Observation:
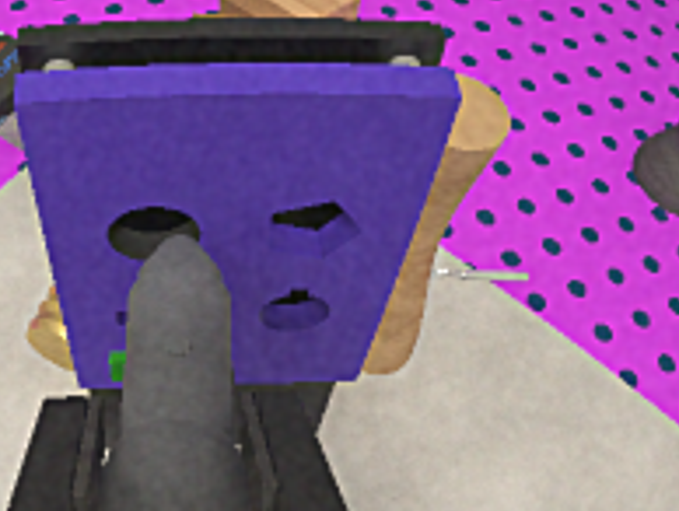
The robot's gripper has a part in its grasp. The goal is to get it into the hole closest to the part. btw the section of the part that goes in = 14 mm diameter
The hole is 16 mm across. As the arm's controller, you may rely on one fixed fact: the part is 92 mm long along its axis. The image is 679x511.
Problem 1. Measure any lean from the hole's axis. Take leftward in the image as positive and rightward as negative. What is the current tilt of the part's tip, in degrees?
-3°

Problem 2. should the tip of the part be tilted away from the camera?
no

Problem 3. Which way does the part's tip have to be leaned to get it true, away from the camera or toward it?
Toward

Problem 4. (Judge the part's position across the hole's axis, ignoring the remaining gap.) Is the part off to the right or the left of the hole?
It's off to the right.

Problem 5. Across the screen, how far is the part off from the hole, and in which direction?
4.5 mm to the right

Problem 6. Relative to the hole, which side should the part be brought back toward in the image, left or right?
Left

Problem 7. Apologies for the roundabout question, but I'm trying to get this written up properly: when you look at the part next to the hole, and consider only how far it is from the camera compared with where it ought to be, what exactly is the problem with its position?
It's too far from the camera
